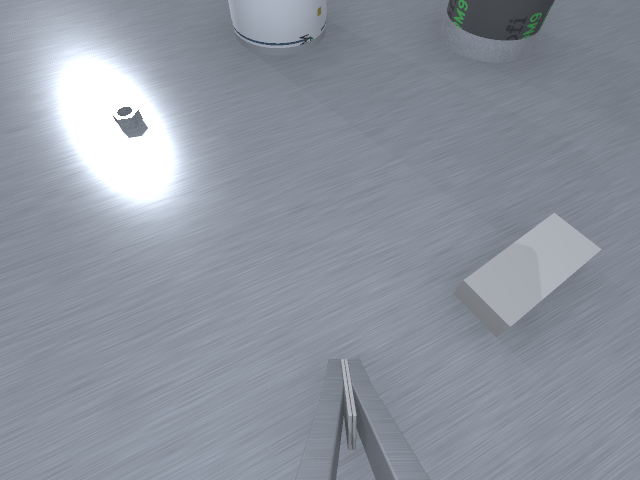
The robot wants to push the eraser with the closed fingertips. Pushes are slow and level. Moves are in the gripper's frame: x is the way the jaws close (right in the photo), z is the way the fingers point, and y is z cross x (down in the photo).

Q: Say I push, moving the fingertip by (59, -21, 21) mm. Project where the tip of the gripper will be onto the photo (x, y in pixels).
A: (485, 294)

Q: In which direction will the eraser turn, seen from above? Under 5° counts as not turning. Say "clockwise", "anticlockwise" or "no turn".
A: no turn

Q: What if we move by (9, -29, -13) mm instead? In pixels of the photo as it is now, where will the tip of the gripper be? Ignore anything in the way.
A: (378, 311)

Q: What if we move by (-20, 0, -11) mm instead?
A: (286, 392)

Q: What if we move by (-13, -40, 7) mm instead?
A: (308, 262)

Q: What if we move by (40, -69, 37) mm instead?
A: (432, 175)

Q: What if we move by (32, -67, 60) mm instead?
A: (402, 176)
